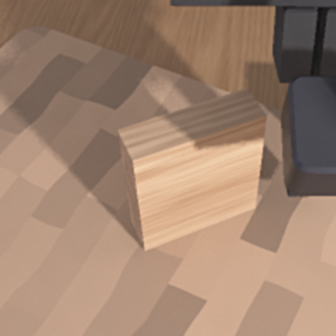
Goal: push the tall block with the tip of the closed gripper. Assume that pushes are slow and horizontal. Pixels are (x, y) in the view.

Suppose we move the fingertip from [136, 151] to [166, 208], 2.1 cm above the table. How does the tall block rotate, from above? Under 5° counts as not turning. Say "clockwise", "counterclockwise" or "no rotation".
counterclockwise
